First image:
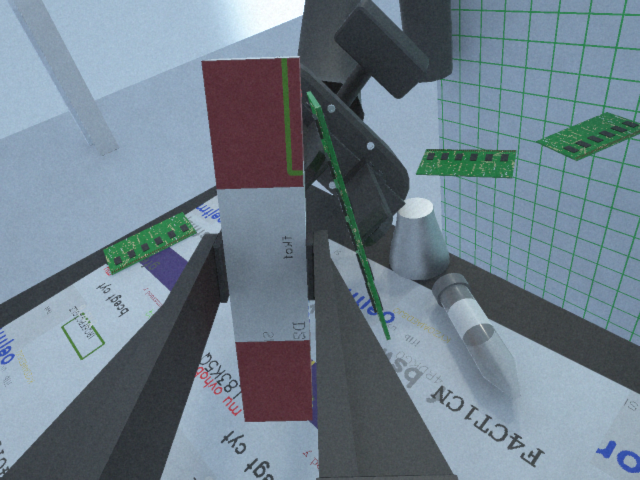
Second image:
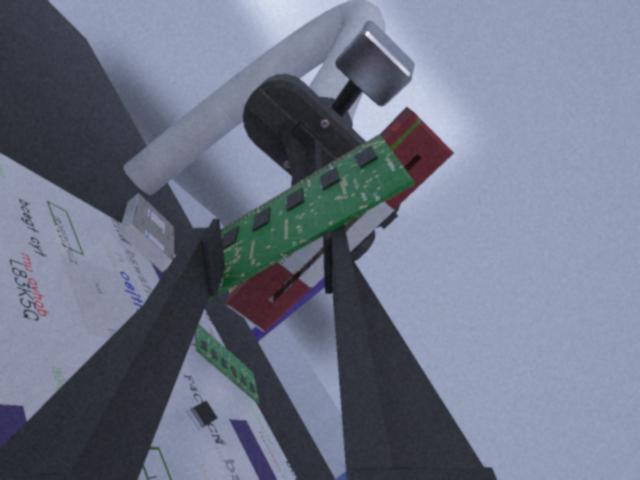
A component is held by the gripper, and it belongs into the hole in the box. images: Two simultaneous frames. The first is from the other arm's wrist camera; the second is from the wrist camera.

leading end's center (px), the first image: [357, 237]
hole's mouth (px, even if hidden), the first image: [264, 240]
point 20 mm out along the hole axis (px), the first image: [269, 217]
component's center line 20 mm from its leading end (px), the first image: [349, 216]
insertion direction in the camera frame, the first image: [0.00, 0.40, -0.92]
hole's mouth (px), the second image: [339, 234]
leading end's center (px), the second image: [279, 196]
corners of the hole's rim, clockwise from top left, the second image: [270, 297], [414, 156], [419, 160], [274, 301]
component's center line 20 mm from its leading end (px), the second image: [278, 217]
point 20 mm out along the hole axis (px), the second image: [342, 256]
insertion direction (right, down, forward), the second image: [0.00, -0.42, 0.91]
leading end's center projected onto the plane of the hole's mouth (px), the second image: [280, 191]
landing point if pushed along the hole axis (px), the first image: [359, 244]
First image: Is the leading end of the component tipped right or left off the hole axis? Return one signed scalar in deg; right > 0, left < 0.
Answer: 3
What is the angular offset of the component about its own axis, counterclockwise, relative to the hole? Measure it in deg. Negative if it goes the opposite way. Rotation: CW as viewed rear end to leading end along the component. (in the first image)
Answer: -16
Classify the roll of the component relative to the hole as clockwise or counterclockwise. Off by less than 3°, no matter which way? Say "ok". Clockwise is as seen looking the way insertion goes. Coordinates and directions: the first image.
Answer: clockwise
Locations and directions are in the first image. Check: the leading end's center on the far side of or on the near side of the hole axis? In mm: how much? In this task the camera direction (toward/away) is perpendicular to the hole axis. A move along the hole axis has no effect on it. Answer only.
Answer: 1.9 mm to the far side
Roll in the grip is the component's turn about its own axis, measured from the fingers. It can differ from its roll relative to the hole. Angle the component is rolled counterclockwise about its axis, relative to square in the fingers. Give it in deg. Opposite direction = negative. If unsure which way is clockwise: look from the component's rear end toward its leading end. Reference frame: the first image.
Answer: 30
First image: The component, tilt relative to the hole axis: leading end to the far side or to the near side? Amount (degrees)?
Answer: 0°
